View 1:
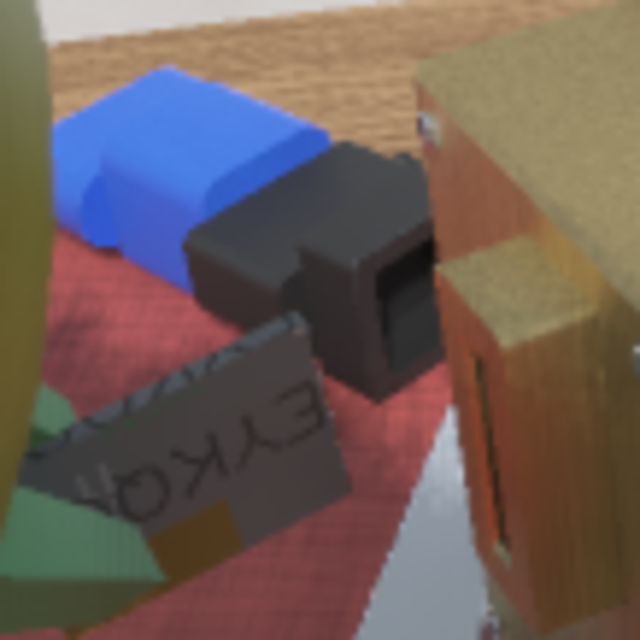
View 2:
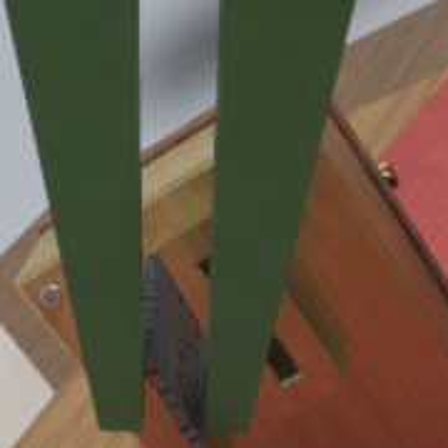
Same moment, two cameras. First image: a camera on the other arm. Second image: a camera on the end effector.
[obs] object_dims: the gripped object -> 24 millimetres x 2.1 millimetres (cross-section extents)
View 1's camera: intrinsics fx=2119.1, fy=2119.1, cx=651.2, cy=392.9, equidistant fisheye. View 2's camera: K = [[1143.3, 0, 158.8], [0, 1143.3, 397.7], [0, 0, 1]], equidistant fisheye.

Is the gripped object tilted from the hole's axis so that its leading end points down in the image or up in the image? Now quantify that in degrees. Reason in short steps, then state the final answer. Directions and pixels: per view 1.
Leading end at (325, 404)
20 mm back along its center line: (140, 501)
If it were straight, that would be at (129, 475)
The difference has a component of 28.1 px down in the image
At about 10.75 px/mm, that's 28.1 / 10.75 = 2.6 mm
Its back end leans asin(2.6 / 20) = 7° that way, so its leading end points up in the image
So: 7° up
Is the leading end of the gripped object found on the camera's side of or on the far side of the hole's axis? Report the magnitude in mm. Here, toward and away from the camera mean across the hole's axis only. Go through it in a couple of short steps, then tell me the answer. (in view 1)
View 1: leading end at (325, 404), hole at (487, 457)
View 2: leading end at (188, 317), hole at (249, 321)
Let g be the gap along the axis, d the offset away from view 1's camera, and s the offset downward in view 1
s ≈ -10.2 mm
In view 1 it looks 12.6 mm out along the axis: 0.96 g + 0.26 d + 0.01 s = 12.6
In view 2 it looks 0.9 mm out along the axis: 0.43 g + 0.89 d + 0.14 s = 0.9
Solving: g = 14.4 mm, d = -4.3 mm
So: 4.3 mm to the camera's side
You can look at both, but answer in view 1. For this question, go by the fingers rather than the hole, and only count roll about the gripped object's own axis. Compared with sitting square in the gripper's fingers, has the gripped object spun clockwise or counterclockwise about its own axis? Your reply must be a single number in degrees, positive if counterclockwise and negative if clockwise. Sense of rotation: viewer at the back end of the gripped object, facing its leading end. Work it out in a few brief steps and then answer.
Across its leading end, its midline runs from (321, 398) to (330, 411)
Square in the fingers, that would run from (320, 395) to (331, 413)
So it's rolled about 28° counterclockwise
So: 28
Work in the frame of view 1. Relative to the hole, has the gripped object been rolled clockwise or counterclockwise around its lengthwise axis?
Clockwise
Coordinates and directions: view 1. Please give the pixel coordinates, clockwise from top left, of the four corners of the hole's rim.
(465, 343), (480, 363), (508, 564), (493, 543)
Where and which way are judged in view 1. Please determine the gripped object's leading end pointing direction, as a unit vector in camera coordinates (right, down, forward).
[0.83, -0.45, 0.33]
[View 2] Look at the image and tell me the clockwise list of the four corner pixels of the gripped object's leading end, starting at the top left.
(145, 257), (157, 251), (228, 373), (216, 379)
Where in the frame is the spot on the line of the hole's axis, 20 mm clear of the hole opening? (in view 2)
(240, 377)
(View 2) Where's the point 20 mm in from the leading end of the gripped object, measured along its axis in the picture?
(188, 384)
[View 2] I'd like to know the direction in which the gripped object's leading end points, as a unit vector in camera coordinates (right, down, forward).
[0.02, -0.53, 0.85]
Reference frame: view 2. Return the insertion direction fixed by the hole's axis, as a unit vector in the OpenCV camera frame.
[0.14, -0.49, 0.86]
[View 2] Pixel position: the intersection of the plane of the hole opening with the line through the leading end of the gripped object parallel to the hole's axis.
(198, 280)
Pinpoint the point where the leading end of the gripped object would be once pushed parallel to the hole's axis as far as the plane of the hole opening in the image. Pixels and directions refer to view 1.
(462, 355)
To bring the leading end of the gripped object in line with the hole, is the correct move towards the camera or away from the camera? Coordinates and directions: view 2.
Away
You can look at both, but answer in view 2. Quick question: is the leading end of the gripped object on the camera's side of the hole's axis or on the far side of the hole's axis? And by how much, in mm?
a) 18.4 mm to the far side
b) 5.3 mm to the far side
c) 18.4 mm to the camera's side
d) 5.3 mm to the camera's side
d
